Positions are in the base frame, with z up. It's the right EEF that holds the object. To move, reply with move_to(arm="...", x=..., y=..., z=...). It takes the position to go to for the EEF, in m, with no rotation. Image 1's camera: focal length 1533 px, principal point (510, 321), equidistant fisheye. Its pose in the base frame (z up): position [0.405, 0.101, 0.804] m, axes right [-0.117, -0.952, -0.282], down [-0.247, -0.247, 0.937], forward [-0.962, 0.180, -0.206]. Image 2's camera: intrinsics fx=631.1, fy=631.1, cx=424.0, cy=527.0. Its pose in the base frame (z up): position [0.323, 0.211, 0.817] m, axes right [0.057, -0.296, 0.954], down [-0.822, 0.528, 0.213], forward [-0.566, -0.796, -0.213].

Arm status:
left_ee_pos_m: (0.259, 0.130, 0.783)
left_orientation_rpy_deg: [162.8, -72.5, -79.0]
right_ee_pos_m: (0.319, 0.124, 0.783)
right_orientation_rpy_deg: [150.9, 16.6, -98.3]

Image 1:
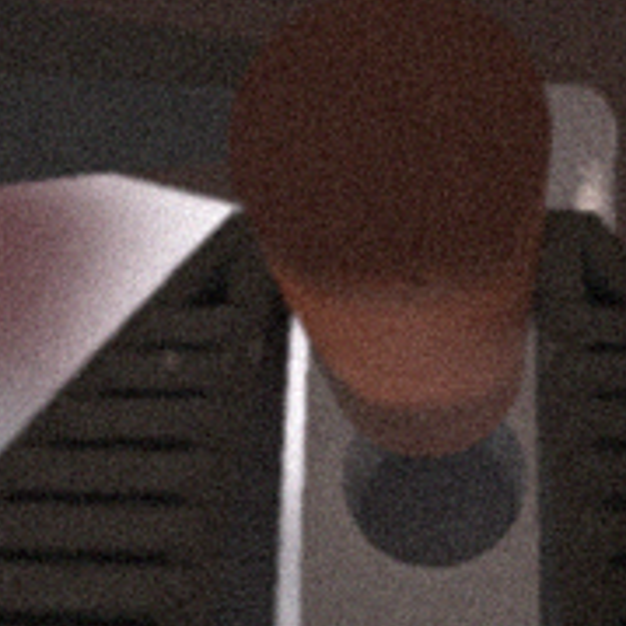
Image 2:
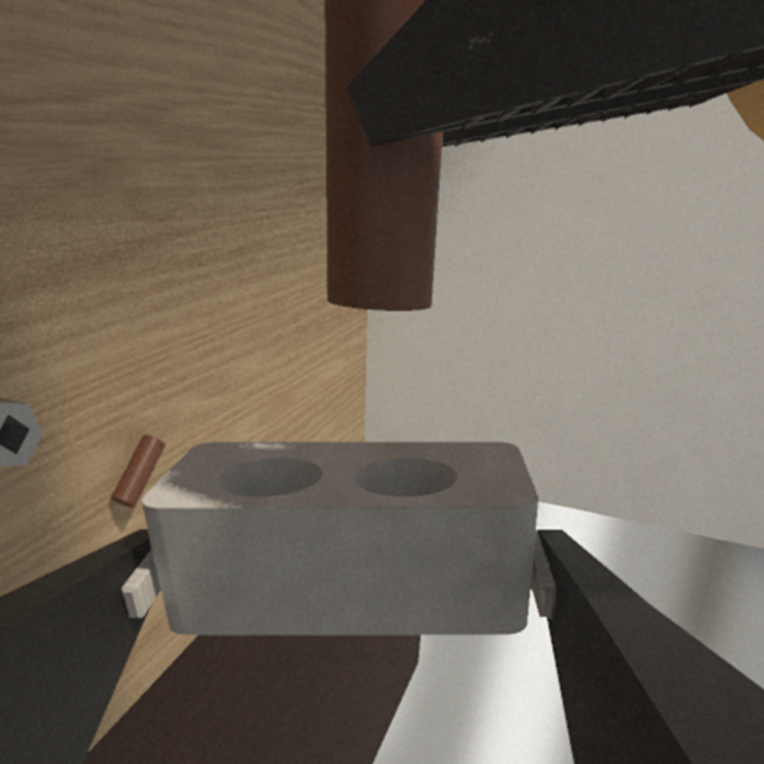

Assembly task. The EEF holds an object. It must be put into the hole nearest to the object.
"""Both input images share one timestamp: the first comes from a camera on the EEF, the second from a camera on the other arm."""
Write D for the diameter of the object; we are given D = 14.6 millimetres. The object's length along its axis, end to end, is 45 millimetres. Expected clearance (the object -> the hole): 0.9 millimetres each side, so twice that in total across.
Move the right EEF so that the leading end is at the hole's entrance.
move_to(arm="right", x=0.294, y=0.126, z=0.789)
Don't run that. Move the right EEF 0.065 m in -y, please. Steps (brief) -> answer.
Now at (0.319, 0.124, 0.783)
Move by (0.000, -0.065, 0.000)
x: 0.319 + 0.000 = 0.319
y: 0.124 - 0.065 = 0.059
z: 0.783 + 0.000 = 0.783
Answer: move_to(arm="right", x=0.319, y=0.059, z=0.783)
